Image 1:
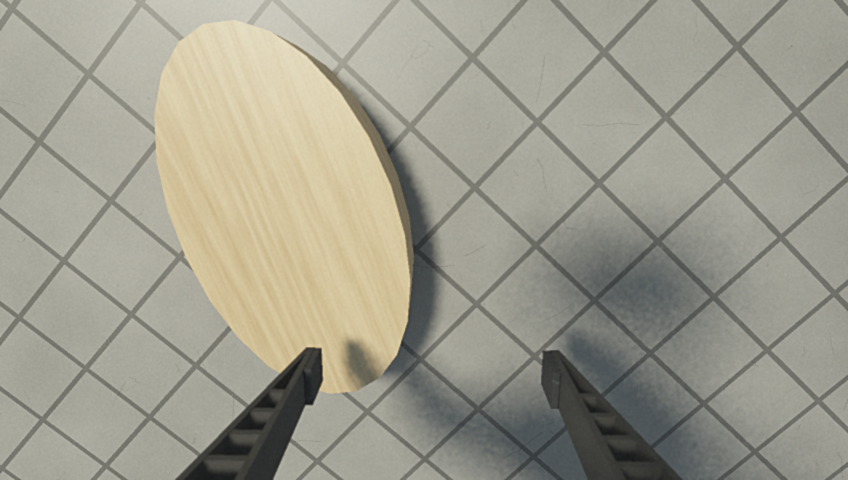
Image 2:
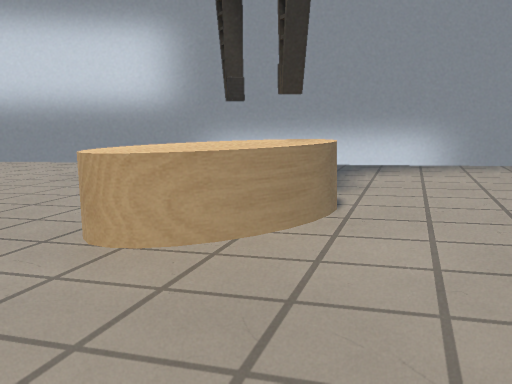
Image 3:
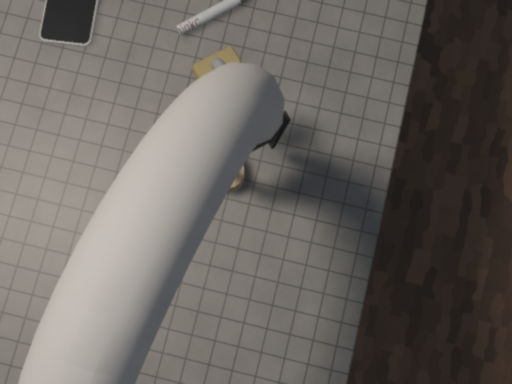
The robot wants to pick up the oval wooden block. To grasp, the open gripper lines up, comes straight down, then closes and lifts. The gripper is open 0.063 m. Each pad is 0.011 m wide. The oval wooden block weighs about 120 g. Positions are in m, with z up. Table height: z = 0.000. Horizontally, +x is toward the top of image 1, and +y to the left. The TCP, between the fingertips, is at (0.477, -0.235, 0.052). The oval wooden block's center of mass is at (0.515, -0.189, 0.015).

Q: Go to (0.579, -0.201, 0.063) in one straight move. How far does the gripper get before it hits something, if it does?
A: All the way
